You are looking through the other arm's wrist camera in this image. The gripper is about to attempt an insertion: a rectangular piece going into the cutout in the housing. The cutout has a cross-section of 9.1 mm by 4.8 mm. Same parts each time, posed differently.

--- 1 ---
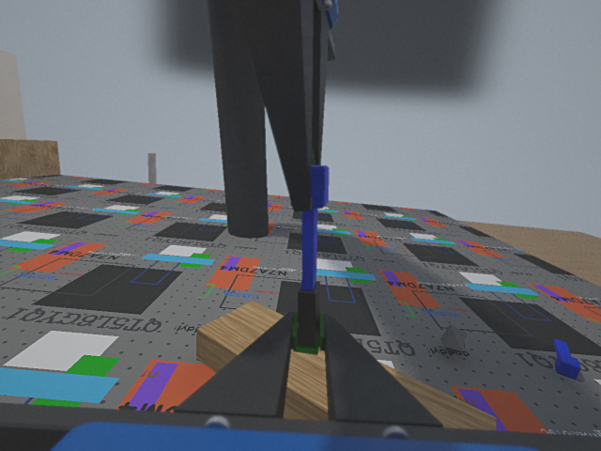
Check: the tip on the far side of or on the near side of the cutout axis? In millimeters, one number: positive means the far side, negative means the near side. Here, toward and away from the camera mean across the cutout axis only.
0

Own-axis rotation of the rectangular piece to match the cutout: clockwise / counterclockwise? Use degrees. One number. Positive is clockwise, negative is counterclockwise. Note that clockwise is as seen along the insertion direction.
0.0

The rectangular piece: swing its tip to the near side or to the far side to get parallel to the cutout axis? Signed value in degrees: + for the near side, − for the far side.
-0.1

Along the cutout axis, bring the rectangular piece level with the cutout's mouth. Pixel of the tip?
(309, 285)

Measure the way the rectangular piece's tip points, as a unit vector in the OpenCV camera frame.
[-0.01, 0.97, 0.23]

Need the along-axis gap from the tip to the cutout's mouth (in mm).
0

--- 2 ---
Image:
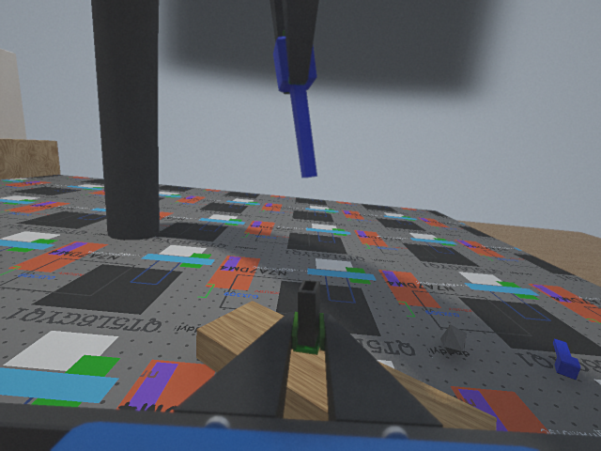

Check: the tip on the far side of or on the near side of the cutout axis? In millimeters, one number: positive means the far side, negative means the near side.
+4

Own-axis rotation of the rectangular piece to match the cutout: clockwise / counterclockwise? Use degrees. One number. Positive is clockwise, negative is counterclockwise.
+22.5

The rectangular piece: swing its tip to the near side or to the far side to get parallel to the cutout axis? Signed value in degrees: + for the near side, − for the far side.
-2.4

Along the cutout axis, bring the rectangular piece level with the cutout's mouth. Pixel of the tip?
(308, 281)

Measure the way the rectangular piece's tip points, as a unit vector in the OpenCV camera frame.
[0.14, 0.97, 0.19]

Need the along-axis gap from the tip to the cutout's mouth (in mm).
44

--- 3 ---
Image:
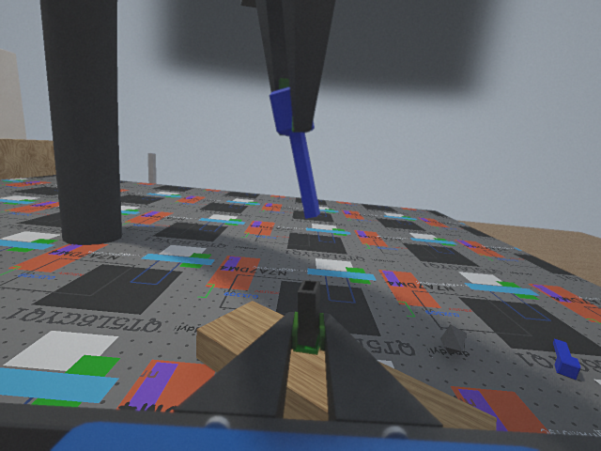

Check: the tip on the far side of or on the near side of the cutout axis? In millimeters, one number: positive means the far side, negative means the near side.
+4

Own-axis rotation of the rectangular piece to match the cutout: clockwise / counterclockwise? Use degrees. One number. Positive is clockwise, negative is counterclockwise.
-0.8

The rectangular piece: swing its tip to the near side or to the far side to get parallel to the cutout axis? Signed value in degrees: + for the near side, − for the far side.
-4.1

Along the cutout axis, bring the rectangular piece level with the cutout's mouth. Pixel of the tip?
(312, 281)

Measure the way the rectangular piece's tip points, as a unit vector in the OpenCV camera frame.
[0.20, 0.97, 0.15]

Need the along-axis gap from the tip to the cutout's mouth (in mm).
28

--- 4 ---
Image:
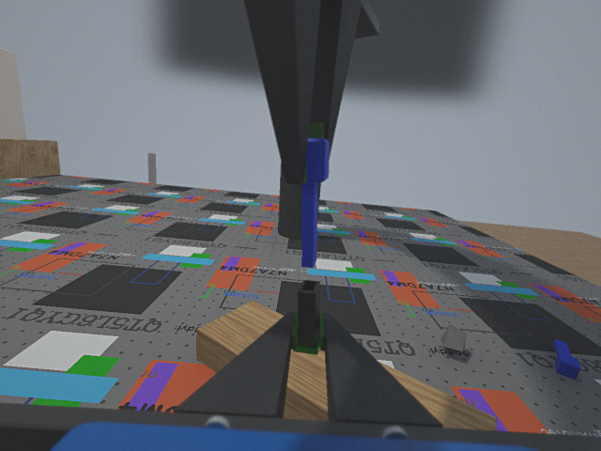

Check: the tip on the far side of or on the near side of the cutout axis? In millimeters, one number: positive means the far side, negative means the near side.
0

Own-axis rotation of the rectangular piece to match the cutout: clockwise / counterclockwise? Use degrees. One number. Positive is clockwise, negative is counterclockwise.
0.0

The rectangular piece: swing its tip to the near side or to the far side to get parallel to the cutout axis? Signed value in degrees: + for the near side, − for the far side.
-0.1

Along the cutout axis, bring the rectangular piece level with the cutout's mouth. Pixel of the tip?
(309, 285)

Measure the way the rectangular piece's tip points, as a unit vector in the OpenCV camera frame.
[0.00, 0.97, 0.23]

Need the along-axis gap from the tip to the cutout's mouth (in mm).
10

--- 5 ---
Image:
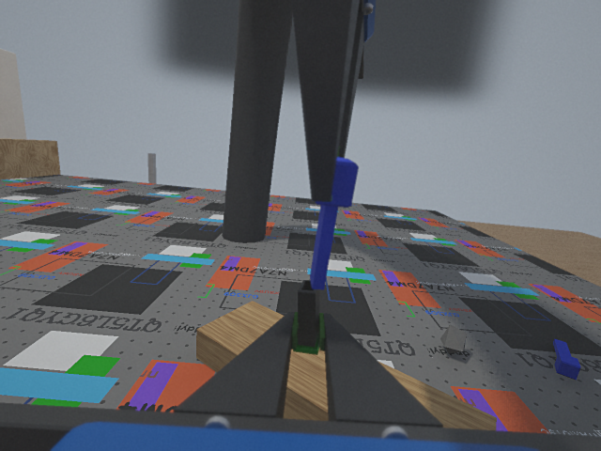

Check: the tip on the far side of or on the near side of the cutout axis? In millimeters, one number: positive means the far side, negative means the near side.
-5

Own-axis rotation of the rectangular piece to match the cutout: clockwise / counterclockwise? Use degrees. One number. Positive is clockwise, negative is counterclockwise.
+17.0

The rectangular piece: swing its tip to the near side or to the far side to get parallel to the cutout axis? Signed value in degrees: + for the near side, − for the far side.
+5.8

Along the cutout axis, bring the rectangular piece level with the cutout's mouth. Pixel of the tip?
(316, 291)

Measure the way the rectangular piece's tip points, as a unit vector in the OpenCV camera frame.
[-0.12, 0.93, 0.33]

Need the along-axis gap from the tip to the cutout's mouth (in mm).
3

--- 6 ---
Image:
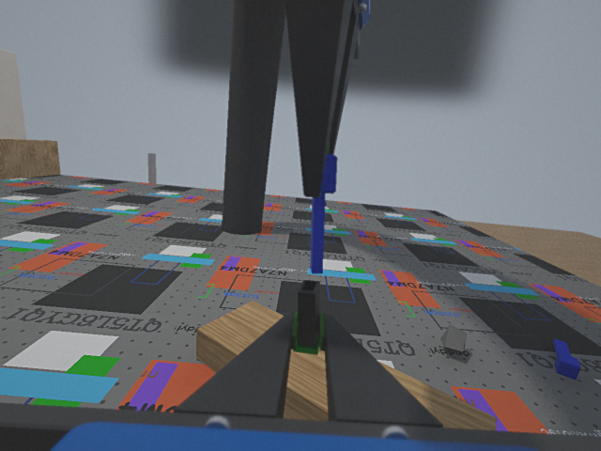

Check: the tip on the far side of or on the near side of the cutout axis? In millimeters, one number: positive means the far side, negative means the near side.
+6

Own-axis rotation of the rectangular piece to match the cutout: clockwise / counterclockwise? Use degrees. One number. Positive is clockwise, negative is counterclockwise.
+14.7

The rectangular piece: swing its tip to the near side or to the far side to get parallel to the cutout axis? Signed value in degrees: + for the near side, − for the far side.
-6.0

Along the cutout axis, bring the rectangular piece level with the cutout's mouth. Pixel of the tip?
(316, 279)

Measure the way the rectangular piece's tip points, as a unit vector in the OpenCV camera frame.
[-0.02, 0.99, 0.13]

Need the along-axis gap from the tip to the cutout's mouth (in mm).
4
